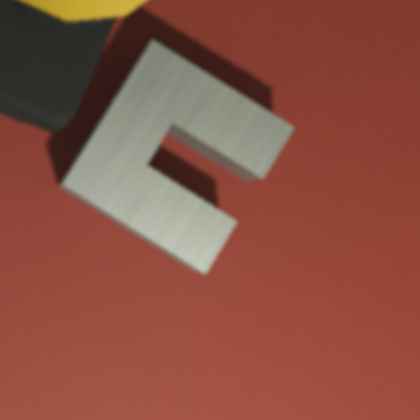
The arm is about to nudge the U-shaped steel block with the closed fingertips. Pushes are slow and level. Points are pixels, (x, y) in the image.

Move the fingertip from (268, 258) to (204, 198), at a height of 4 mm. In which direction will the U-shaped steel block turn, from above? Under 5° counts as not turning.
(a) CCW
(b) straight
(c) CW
b
